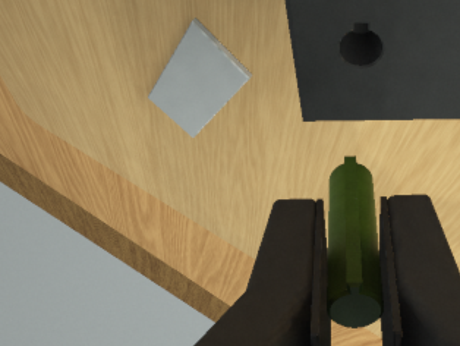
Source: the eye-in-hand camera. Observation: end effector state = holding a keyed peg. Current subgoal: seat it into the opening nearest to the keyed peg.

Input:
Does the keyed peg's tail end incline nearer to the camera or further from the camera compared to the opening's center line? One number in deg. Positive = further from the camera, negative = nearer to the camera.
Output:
-18
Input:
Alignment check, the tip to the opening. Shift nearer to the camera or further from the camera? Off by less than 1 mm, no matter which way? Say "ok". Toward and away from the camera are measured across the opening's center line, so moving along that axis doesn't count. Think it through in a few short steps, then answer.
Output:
Tip at [350, 179], opening at [360, 49]
Gap along the axis ≈ 29.9 mm
Pushed straight in, it lands at [352, 75]
Its miss has a component of 25.9 px further from the camera
Scale that way ≈ 3.74 px/mm
Offset = 25.9 / 3.74 = 6.9 mm
Answer: Nearer
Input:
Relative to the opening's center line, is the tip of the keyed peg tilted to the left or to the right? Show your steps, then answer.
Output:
Tip at [350, 179]
30 mm back along its center line: [354, 287]
If it were straight, that would be at [349, 318]
The difference has a component of 5.4 px to the right
At about 6.05 px/mm, that's 5.4 / 6.05 = 0.9 mm
Its tail end leans asin(0.9 / 30) = 2° that way, so its tip points to the left
Answer: Left
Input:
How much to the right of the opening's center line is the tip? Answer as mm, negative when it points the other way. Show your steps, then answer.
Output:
Tip at [350, 179], opening at [360, 49]
Gap along the axis ≈ 29.9 mm
Pushed straight in, it lands at [352, 75]
Its miss has a component of 8.4 px to the left
Scale that way ≈ 4.51 px/mm
Offset = 8.4 / 4.51 = 1.9 mm
Answer: -1.9
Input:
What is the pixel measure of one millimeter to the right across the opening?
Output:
4.6
